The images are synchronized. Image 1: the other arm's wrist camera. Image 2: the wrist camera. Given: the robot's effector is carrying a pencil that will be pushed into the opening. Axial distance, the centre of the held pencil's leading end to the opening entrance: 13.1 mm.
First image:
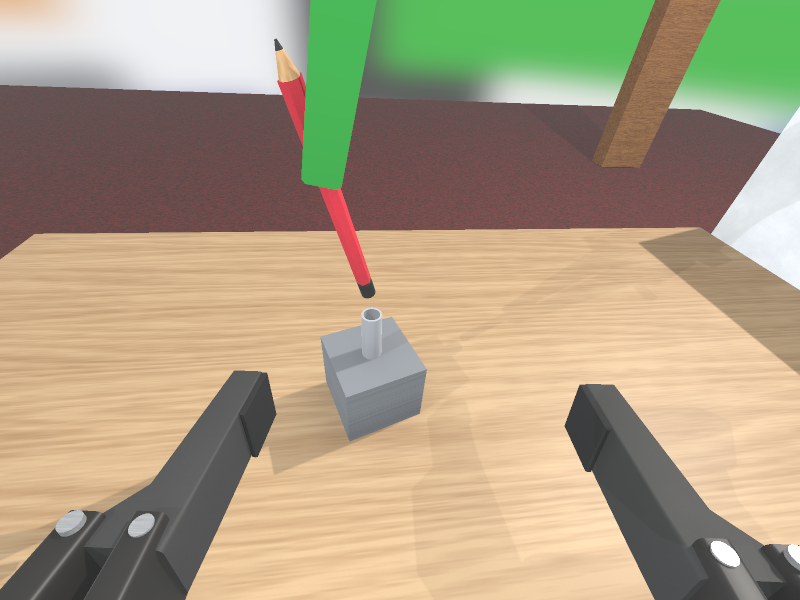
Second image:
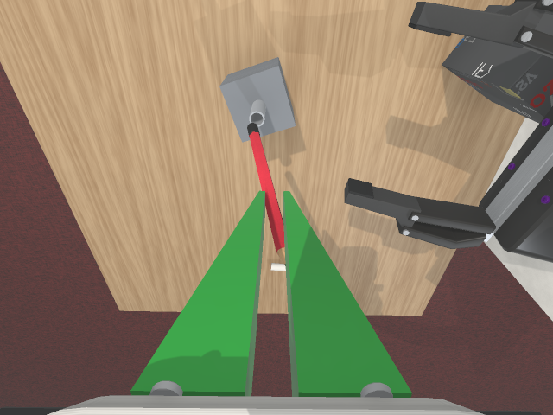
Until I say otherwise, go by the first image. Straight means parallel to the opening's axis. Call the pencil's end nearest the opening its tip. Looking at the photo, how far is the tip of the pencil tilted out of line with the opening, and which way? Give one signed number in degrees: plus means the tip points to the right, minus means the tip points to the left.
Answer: 13°
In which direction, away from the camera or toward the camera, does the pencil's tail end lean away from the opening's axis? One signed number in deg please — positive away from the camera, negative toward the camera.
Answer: -13
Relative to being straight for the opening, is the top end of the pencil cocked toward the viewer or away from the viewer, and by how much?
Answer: Toward the viewer, 13°
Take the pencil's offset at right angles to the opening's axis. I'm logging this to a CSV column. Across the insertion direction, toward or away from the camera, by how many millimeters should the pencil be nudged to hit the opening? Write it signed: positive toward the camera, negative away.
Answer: 3
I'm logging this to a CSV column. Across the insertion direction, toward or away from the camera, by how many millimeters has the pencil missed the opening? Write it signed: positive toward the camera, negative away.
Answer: -3
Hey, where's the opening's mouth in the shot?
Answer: (371, 314)
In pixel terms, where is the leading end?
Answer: (368, 293)
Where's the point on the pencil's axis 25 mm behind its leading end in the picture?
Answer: (357, 262)
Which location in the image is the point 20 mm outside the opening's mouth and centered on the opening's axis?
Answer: (371, 286)
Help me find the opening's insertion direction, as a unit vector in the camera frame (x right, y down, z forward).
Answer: [-0.05, 0.76, 0.64]
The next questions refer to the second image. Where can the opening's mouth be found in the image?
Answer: (256, 119)
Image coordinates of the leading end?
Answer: (252, 126)
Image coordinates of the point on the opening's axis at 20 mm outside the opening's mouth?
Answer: (255, 128)
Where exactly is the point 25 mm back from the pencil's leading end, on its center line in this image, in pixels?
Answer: (257, 147)
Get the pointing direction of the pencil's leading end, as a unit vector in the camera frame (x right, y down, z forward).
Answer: [-0.20, -0.74, 0.64]
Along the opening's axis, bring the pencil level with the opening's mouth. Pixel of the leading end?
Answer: (253, 120)
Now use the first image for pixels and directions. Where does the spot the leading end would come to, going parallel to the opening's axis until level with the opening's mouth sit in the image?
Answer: (369, 311)
